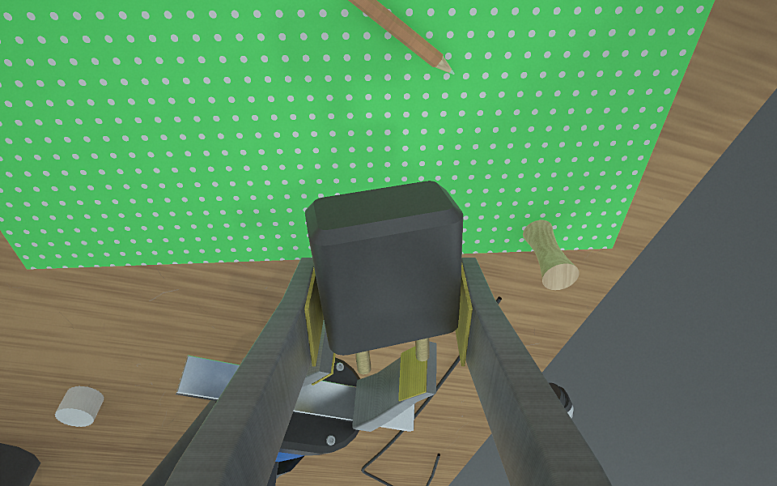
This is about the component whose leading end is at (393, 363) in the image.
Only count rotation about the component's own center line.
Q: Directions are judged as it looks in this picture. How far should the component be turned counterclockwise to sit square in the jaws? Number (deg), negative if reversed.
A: -13

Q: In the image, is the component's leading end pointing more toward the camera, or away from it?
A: Away

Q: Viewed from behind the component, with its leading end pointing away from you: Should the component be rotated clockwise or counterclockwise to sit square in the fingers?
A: Clockwise

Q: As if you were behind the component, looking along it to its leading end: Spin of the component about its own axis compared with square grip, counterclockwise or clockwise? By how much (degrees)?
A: Counterclockwise, 13°
